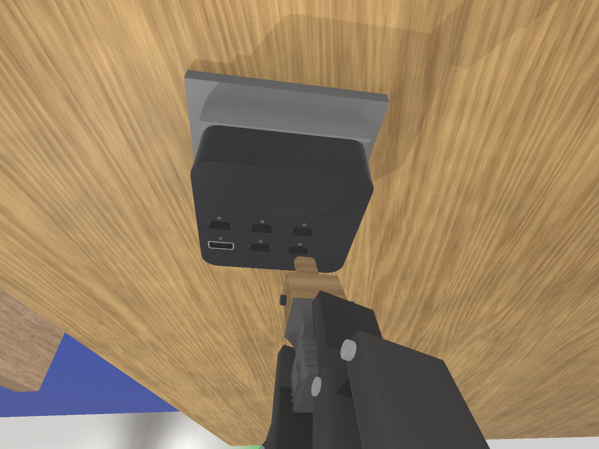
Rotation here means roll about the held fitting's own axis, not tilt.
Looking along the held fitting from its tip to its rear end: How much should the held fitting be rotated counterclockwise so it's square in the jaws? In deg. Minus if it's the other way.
14.5

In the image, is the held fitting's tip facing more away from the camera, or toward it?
away

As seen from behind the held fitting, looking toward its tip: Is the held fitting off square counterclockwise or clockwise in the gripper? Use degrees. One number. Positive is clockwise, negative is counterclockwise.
-14.5

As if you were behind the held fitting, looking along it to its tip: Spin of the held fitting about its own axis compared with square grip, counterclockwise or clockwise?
counterclockwise
